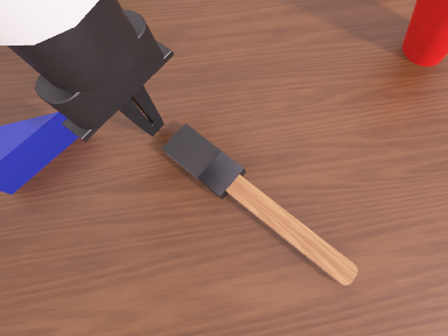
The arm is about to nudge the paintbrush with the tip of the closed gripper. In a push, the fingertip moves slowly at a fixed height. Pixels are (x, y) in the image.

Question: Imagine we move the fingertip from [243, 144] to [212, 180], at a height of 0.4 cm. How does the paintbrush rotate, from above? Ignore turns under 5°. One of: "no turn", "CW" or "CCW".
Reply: CCW
